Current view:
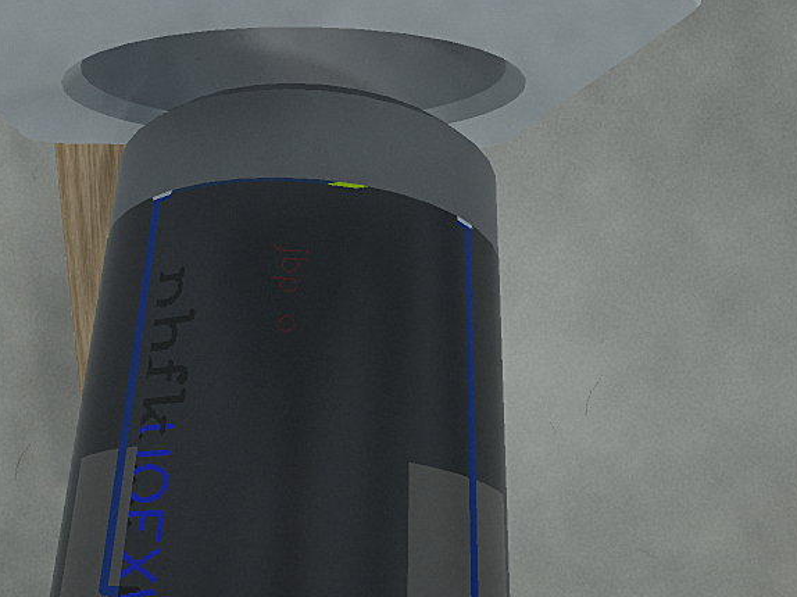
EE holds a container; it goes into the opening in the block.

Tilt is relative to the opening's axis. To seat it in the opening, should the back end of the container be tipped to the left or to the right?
right
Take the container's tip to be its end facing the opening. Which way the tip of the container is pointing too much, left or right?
It points too much to the right.
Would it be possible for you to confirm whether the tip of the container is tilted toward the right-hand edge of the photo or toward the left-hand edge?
It is tilted toward the right-hand edge.
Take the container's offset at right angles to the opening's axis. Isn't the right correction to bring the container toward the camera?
Yes
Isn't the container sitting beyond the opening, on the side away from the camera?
Yes
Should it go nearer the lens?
Yes
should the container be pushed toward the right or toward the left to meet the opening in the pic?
toward the left
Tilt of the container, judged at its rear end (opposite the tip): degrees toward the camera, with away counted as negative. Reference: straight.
19°
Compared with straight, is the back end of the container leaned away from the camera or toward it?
Toward the camera
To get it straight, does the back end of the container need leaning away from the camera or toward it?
Away from the camera
